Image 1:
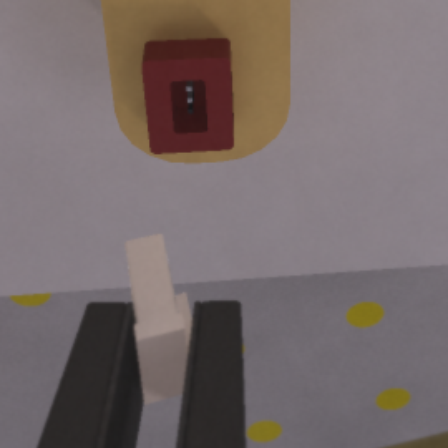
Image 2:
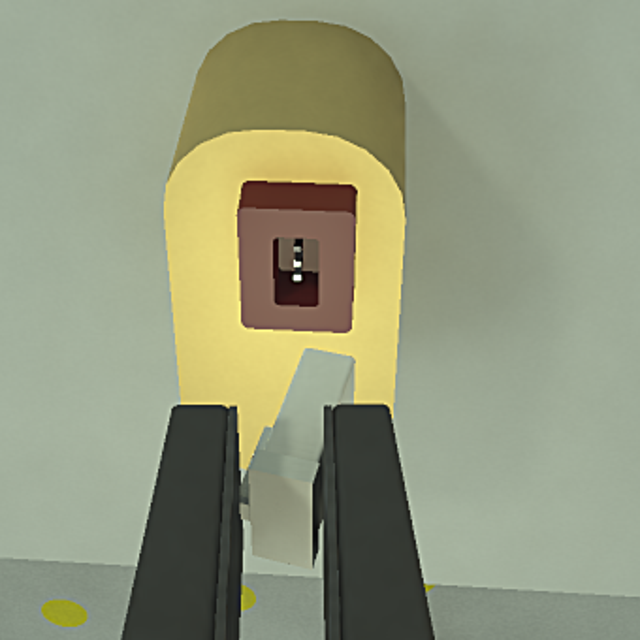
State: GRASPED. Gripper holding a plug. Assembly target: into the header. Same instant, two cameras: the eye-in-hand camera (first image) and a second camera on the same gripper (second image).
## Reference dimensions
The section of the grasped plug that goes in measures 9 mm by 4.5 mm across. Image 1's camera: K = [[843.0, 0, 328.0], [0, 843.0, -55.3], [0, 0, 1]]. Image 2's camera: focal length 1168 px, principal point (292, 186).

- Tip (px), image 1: (146, 262)
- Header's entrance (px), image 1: (189, 107)
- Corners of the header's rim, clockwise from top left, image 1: (169, 81), (204, 79), (208, 132), (174, 133)
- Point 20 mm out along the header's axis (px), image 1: (182, 213)
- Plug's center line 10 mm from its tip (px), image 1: (158, 330)
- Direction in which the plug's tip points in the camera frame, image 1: [-0.31, -0.45, 0.84]
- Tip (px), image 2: (329, 387)
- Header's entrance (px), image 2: (296, 272)
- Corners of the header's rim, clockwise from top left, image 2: (272, 237), (319, 239), (318, 307), (273, 305)
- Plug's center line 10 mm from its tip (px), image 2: (297, 474)
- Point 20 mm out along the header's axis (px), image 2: (280, 415)
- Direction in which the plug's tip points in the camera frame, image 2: [0.28, -0.57, 0.77]
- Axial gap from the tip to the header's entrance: 21.8 mm
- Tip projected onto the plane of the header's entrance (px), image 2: (340, 231)
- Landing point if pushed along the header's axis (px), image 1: (159, 140)
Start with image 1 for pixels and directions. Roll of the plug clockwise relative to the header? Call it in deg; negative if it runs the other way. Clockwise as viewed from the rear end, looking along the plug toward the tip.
0.0
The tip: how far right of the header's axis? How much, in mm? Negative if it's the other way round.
-3.8
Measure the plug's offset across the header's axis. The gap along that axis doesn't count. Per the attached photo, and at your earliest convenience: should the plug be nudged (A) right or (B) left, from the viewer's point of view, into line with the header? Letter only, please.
A
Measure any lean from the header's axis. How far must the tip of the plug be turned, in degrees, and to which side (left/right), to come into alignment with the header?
11.8 degrees, right
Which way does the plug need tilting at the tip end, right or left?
Right
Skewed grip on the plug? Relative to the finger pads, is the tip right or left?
Left
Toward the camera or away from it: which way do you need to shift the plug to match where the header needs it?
Toward
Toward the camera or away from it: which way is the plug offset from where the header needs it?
Away
